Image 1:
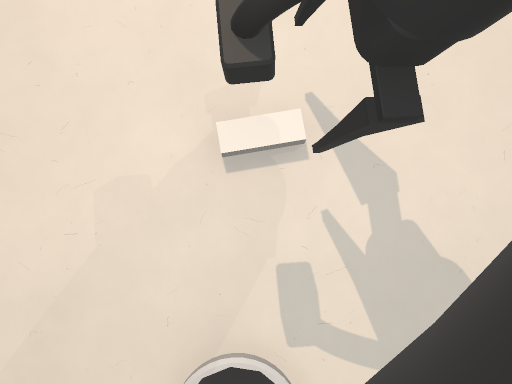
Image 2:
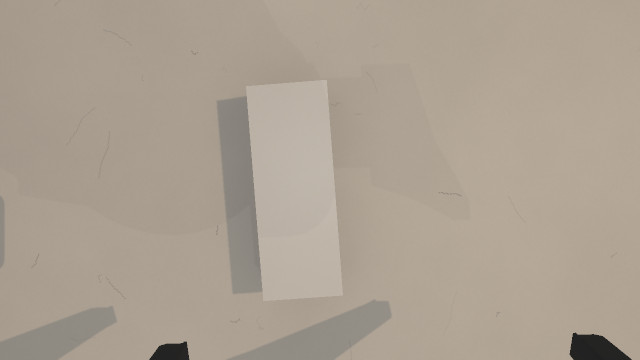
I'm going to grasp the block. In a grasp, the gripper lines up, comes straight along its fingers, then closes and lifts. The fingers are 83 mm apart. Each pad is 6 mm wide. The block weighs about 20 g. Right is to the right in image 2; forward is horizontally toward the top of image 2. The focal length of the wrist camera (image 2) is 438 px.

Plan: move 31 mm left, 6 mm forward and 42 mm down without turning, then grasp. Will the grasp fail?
No
